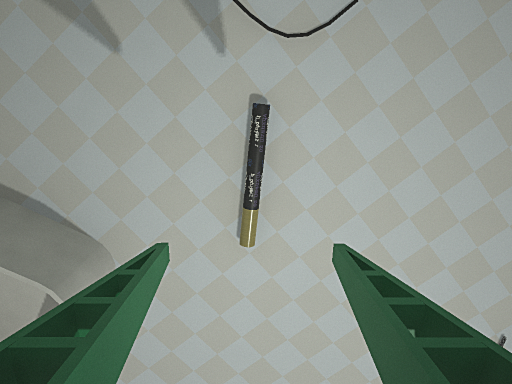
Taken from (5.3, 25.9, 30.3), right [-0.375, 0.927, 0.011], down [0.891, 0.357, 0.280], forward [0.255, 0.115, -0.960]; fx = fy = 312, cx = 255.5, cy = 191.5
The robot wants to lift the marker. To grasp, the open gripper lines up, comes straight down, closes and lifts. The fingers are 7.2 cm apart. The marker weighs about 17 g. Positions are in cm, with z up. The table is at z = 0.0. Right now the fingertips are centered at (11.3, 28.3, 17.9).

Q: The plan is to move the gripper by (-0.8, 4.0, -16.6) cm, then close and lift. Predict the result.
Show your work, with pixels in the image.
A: Open fingertips: (256, 177) and (331, 178)
Their height above the table: 1.2 cm
Way in: a finger hits the marker at (254, 174).
Answer: A finger hits the marker on the way in.

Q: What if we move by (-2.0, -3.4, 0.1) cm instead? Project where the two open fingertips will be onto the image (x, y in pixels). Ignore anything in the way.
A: (103, 184) and (280, 185)

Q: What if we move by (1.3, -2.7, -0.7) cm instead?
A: (108, 248) and (264, 249)

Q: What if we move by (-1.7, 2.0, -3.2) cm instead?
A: (230, 209) and (365, 210)

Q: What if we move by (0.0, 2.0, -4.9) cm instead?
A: (222, 224) and (342, 225)

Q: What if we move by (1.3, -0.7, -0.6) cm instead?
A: (149, 263) and (303, 264)

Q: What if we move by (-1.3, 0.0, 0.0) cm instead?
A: (178, 226) and (345, 227)

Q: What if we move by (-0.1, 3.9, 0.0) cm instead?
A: (253, 278) and (411, 278)

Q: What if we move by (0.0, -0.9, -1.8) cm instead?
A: (161, 228) and (307, 229)
